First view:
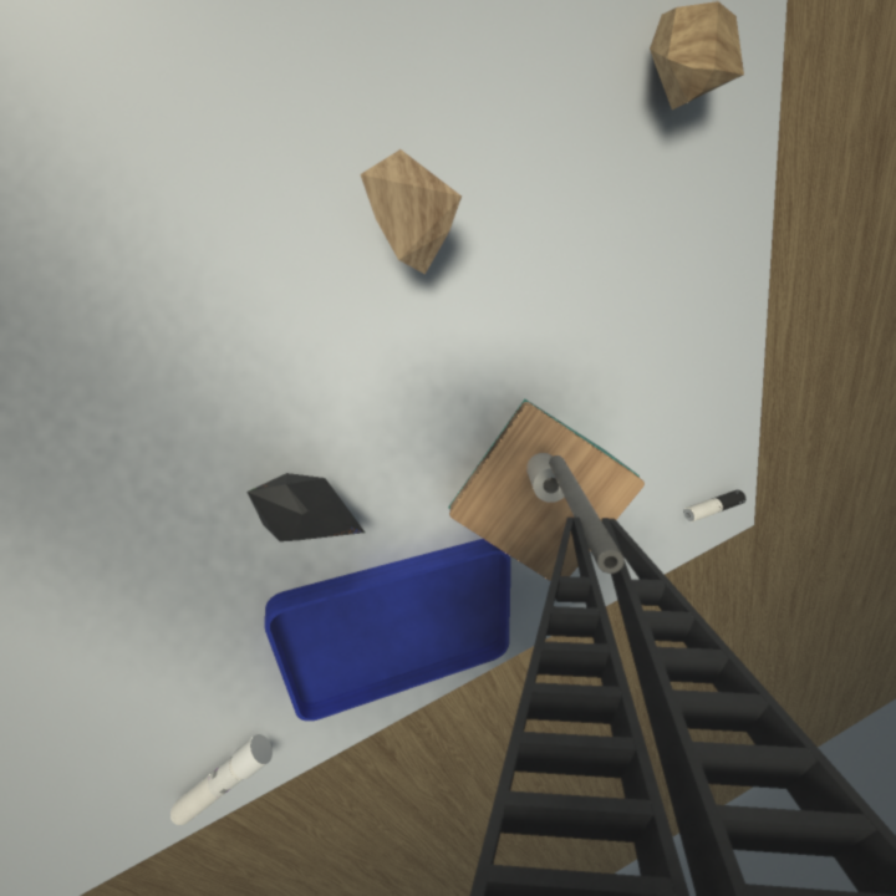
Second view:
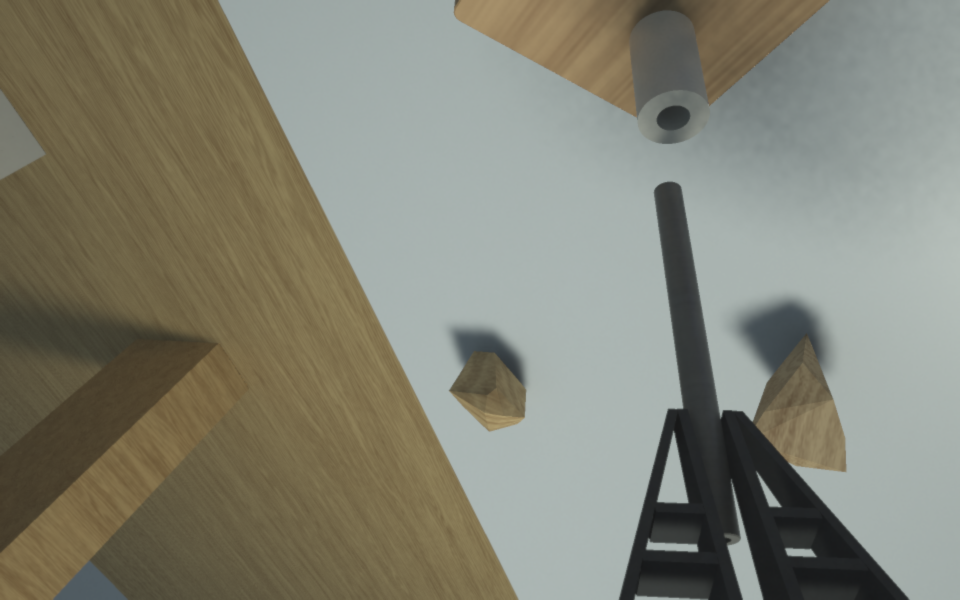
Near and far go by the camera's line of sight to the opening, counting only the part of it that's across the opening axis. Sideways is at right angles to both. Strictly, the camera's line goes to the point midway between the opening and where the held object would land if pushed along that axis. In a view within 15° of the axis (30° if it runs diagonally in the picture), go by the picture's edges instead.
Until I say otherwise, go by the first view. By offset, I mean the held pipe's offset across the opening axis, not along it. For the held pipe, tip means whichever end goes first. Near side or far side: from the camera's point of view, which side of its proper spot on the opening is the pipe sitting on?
Near side
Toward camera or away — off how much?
11.3 mm toward the camera.
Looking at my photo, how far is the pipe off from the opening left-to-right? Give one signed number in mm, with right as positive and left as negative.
+6.8 mm
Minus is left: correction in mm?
-6.8 mm
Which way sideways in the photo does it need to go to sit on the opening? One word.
left
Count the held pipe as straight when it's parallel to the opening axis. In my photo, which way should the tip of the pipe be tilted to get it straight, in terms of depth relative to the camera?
Away from the camera
